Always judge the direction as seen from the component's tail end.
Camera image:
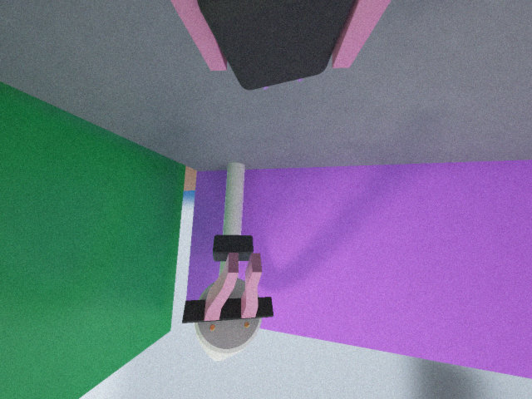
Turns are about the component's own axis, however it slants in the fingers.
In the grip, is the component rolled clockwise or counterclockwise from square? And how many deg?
Counterclockwise, 10 degrees

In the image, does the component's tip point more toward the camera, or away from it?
Away
